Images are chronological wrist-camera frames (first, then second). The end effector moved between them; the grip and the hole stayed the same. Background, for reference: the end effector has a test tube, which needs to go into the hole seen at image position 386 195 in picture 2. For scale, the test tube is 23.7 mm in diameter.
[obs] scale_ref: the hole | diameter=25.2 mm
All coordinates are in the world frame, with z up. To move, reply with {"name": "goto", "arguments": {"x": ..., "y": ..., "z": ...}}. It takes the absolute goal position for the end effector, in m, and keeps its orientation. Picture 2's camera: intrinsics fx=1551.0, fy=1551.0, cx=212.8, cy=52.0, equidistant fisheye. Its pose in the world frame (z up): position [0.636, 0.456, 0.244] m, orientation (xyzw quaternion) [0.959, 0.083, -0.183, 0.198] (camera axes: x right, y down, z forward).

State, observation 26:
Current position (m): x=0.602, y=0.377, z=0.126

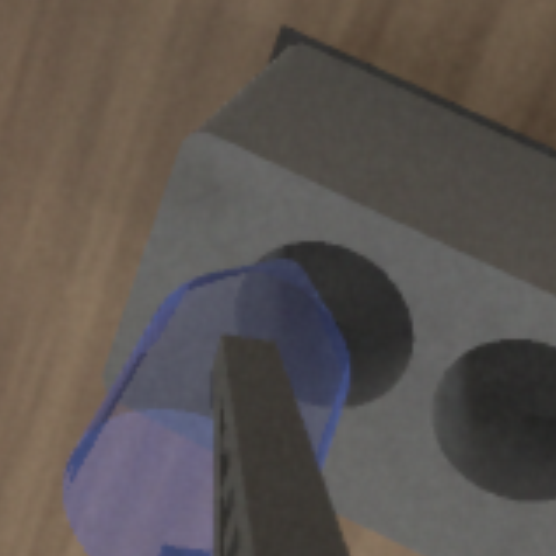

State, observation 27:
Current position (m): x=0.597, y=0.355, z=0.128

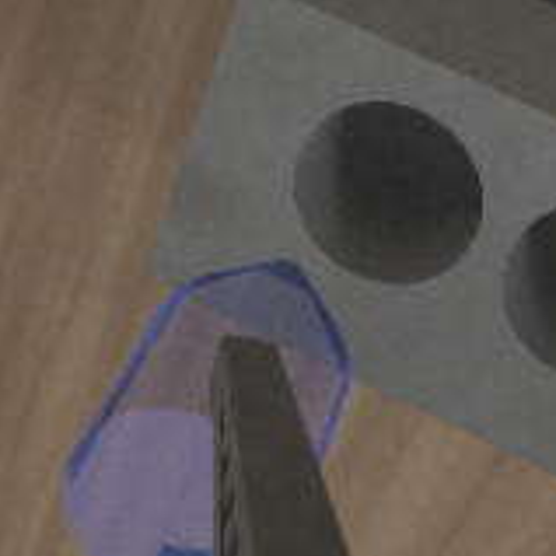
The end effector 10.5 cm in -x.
{"name": "goto", "arguments": {"x": 0.492, "y": 0.355, "z": 0.128}}
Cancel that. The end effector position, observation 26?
x=0.602, y=0.377, z=0.126
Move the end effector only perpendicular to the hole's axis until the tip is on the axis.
{"name": "goto", "arguments": {"x": 0.606, "y": 0.365, "z": 0.127}}
